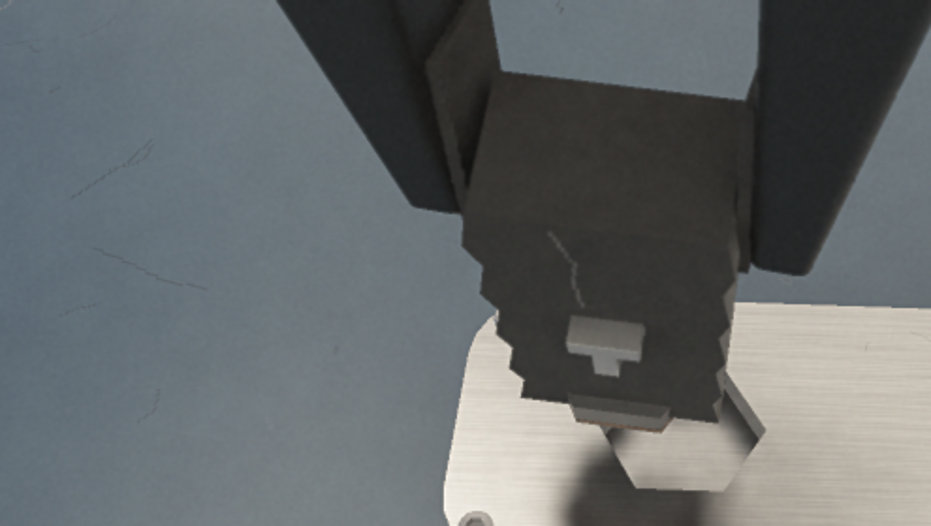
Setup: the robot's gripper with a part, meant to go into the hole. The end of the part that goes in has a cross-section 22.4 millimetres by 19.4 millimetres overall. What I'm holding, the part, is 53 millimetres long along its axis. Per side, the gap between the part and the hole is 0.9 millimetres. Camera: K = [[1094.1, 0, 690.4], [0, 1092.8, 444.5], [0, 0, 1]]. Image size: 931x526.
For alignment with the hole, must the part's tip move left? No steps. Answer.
No
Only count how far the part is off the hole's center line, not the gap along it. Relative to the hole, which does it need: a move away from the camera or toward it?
toward
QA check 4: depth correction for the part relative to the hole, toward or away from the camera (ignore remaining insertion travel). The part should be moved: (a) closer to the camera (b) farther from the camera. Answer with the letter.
a
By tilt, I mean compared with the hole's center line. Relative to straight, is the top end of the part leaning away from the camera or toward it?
It leans 16 degrees toward the camera.
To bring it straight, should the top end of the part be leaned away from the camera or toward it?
Lean it 16 degrees away from the camera.
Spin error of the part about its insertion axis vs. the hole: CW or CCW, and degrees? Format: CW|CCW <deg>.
CW 6
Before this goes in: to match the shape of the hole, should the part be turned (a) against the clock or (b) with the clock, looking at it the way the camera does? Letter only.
a
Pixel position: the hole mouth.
(682, 427)
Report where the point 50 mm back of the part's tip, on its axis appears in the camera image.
(610, 176)
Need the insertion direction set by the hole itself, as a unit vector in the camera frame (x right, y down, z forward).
[-0.02, 0.55, 0.83]
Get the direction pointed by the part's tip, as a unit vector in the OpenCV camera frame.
[-0.01, 0.31, 0.95]
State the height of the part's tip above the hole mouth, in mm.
11.3 mm
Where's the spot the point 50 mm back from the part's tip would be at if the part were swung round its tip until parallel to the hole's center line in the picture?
(616, 68)
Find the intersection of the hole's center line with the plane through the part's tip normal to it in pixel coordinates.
(683, 380)
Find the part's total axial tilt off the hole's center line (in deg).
16°
